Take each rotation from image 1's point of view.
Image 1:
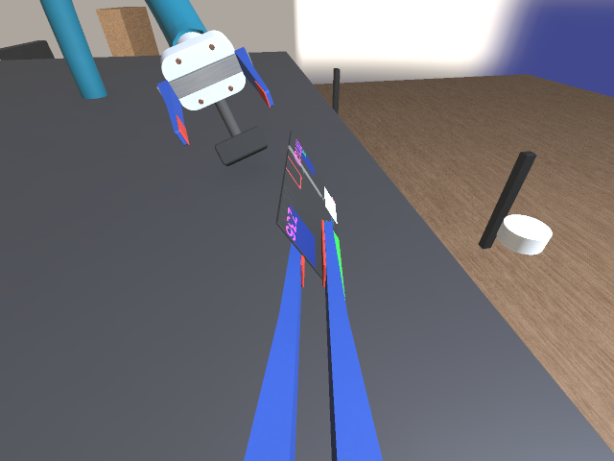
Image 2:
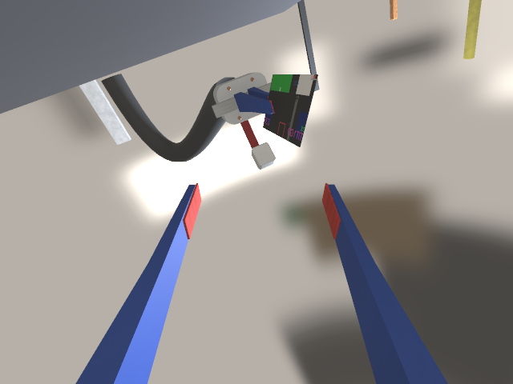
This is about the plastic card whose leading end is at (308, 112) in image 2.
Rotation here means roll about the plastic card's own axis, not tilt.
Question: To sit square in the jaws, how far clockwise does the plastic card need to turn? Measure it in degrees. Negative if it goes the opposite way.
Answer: 30

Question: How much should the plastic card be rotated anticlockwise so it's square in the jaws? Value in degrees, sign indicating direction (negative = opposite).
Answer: -30
